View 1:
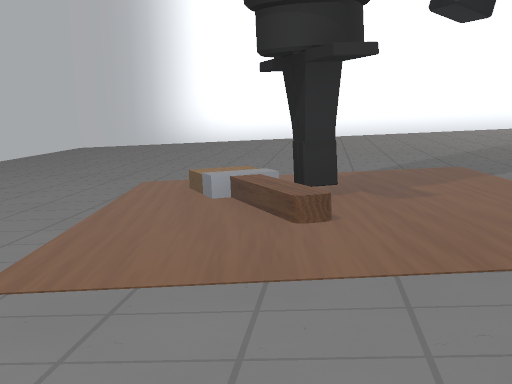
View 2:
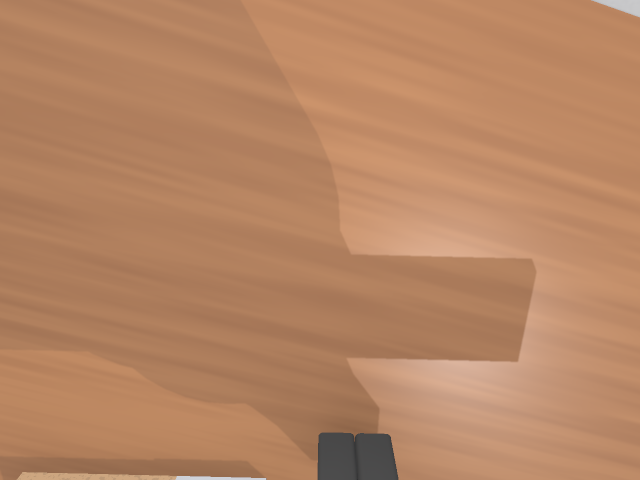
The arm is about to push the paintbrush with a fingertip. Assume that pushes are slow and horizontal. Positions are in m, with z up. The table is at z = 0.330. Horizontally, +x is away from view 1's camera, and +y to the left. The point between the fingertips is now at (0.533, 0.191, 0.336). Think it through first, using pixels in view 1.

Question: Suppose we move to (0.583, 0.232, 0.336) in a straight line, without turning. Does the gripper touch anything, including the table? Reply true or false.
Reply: Path of the gripper's tip: (315, 184) to (241, 180)
Height above the table: 0.006 m to 0.006 m
After 0.016 m, a finger hits the paintbrush at (276, 171).
Answer: true
